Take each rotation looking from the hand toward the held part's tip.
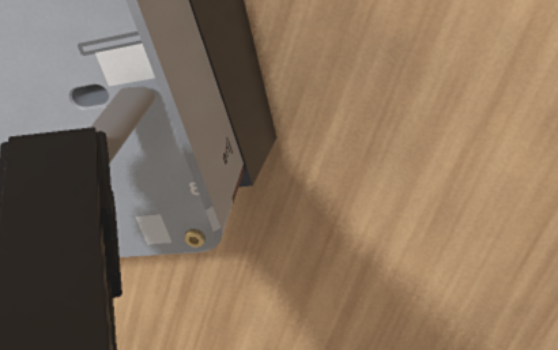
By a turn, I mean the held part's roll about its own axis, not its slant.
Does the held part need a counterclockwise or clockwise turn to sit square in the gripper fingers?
Clockwise

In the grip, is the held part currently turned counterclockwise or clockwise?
Counterclockwise
